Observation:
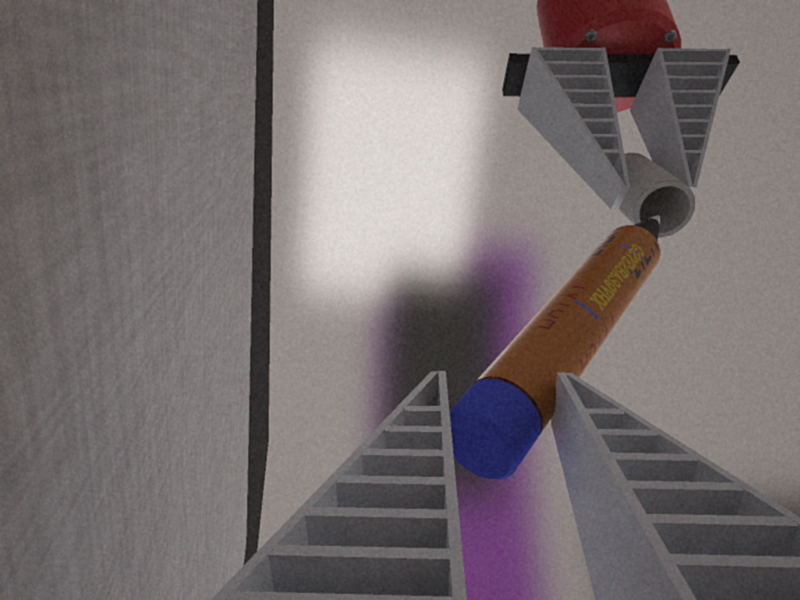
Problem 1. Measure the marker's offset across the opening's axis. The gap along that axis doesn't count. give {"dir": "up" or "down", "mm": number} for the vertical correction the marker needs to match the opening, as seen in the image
{"dir": "down", "mm": 1}
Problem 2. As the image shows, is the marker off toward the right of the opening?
No
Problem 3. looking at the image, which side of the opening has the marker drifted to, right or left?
left
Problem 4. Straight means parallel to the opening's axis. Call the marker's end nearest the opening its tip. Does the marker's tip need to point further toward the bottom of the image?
Yes
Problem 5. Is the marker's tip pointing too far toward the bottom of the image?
No
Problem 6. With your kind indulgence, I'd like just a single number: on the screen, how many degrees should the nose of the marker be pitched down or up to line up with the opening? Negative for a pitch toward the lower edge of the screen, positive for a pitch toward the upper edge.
-5°
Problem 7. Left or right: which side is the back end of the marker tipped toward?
Left
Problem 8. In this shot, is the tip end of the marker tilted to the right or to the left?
It's tilted to the right.
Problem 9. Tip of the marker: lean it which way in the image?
Left
